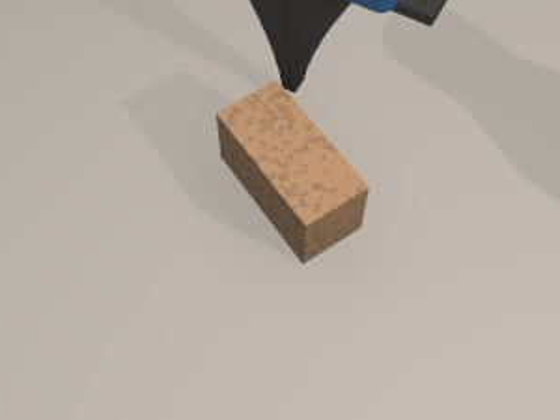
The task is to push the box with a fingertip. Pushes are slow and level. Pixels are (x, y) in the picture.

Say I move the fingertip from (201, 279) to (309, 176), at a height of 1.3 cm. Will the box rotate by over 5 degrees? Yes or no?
Yes
